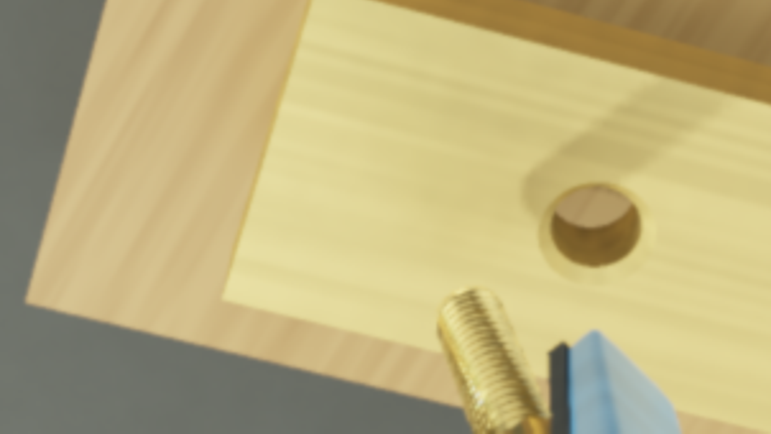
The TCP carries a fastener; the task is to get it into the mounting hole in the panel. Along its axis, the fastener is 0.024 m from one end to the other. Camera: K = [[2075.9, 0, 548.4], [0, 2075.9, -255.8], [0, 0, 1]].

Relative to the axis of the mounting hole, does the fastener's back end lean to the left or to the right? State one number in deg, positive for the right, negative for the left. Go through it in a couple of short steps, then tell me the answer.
Tip at x=469, y=316
10 mm back along its center line: x=502, y=401
If it were straight, that would be at x=469, y=407
The difference has a component of 33.9 px to the right
At about 15.77 px/mm, that's 33.9 / 15.77 = 2.1 mm
Its back end leans asin(2.1 / 10) = 12° that way, so its tip points to the left
Answer: +12
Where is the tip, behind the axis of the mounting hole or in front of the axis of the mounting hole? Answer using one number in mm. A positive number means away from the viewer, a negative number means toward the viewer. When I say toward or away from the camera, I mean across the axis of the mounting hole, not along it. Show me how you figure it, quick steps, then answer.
Tip at x=469, y=316, mounting hole at x=597, y=234
Gap along the axis ≈ 6.3 mm
Pushed straight in, it lands at x=468, y=266
Its miss has a component of 23.7 px away from the viewer
Scale that way ≈ 12.34 px/mm
Offset = 23.7 / 12.34 = 1.9 mm
Answer: +1.9
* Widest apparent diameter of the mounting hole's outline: 93 px
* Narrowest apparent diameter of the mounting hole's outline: 81 px
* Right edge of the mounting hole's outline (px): x=643, y=231
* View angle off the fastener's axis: 34 deg
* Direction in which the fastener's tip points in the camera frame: [-0.25, -0.28, 0.93]
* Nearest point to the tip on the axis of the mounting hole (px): x=602, y=284
